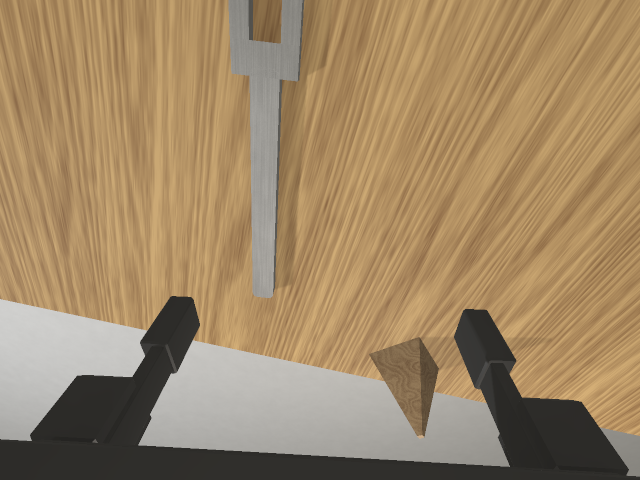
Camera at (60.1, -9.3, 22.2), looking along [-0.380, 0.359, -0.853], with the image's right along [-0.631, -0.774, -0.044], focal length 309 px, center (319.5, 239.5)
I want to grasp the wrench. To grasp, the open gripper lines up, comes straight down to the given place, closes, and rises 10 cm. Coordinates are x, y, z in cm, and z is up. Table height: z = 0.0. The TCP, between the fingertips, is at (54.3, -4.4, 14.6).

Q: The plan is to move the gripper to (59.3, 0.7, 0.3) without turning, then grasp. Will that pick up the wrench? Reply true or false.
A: true

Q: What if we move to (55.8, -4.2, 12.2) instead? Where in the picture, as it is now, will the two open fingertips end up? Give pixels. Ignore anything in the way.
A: (187, 245) and (413, 254)

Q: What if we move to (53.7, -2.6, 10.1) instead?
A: (217, 268) and (396, 276)
